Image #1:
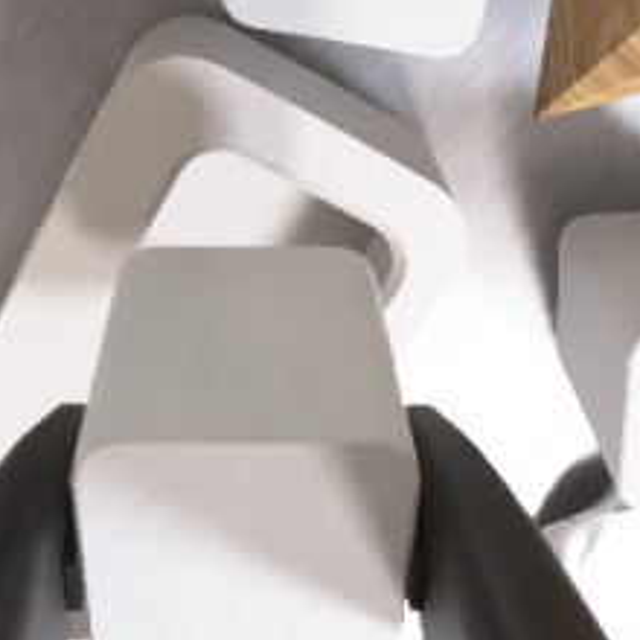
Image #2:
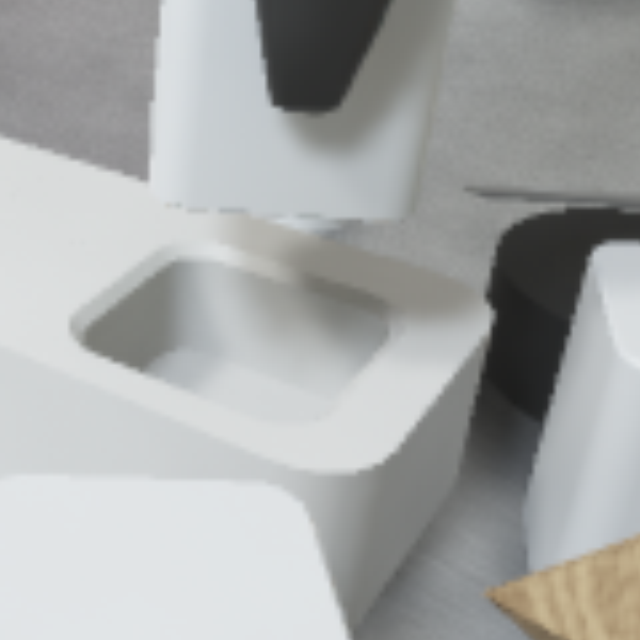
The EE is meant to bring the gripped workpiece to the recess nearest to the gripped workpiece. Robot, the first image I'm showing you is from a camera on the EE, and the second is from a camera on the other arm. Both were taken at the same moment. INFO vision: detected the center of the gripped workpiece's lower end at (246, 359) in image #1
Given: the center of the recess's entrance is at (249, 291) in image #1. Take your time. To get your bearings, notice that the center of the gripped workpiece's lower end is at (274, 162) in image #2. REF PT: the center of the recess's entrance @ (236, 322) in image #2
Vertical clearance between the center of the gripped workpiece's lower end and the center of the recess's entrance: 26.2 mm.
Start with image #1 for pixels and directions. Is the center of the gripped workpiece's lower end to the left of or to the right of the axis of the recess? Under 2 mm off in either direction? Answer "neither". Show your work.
Leading end at (246, 359), recess at (249, 291)
Gap along the axis ≈ 26.2 mm
Pushed straight in, it lands at (246, 278)
Its miss has a component of 3.0 px to the left
Scale that way ≈ 6.41 px/mm
Offset = 3.0 / 6.41 = 0.5 mm
=> neither
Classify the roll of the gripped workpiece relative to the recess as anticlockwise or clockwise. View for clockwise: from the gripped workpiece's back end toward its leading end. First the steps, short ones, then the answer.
Across its leading end, its midline runs from (125, 359) to (366, 359)
Matched to the recess, that would run from (138, 306) to (348, 409)
So it's rolled about 29° anticlockwise
=> anticlockwise
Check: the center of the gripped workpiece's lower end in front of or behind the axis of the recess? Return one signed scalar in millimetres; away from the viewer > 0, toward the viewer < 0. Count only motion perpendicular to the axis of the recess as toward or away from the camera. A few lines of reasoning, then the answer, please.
Image #1: leading end at (246, 359), recess at (249, 291)
Image #2: leading end at (274, 162), recess at (236, 322)
Let g be the gap along the axis, d the offset away from image #1's camera, and s the offset to the right in image #1
s ≈ -0.5 mm
In image #1 it looks 9.2 mm out along the axis: 0.43 g + 0.9 d = 9.2
In image #2 it looks 22.8 mm out along the axis: 0.85 g - 0.06 d - 0.52 s = 22.8
Solving: g = 26.4 mm, d = -2.4 mm
=> -2.4
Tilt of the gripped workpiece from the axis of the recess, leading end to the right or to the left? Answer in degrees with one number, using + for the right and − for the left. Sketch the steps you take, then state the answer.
Leading end at (246, 359)
30 mm back along its center line: (245, 487)
If it were straight, that would be at (245, 487)
The difference has a component of 0.0 px to the right
At about 8.83 px/mm, that's 0.0 / 8.83 = 0.0 mm
Its back end leans asin(0.0 / 30) = 0° that way
=> 0
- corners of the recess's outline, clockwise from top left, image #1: (201, 139), (411, 252), (291, 426), (93, 331)
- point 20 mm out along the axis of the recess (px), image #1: (249, 352)
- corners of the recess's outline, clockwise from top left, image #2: (64, 332), (186, 238), (406, 311), (300, 428)
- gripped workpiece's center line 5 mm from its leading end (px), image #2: (278, 129)
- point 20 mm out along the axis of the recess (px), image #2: (252, 202)
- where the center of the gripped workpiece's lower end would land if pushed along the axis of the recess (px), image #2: (252, 321)
